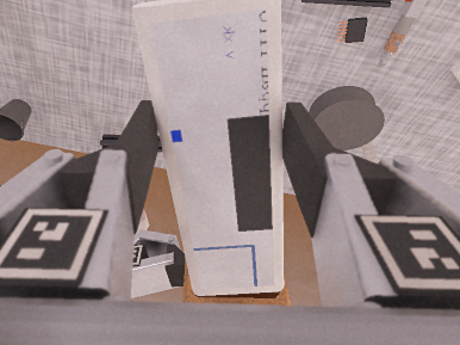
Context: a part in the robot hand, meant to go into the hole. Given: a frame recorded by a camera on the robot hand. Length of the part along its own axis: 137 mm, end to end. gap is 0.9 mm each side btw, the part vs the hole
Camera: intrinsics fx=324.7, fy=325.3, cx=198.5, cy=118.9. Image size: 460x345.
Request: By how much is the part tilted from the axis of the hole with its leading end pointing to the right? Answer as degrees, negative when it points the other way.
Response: 7
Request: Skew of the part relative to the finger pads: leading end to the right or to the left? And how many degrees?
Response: Right, 7 degrees
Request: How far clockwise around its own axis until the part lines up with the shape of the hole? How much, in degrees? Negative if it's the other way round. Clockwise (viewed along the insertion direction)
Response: -1
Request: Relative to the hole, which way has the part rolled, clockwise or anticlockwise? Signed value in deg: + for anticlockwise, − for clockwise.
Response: -1
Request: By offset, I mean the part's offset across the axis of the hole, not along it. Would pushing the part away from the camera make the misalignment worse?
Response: No
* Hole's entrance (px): (235, 286)
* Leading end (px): (237, 284)
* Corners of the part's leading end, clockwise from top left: (193, 277), (281, 272), (285, 291), (192, 296)
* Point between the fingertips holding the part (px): (219, 126)
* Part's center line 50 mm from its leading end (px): (229, 209)
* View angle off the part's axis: 35 degrees
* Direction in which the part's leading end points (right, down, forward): [0.13, 0.88, 0.46]
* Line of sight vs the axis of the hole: 35 degrees
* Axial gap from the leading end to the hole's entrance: 12.7 mm
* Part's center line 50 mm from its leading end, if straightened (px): (244, 209)
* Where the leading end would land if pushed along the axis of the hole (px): (236, 300)
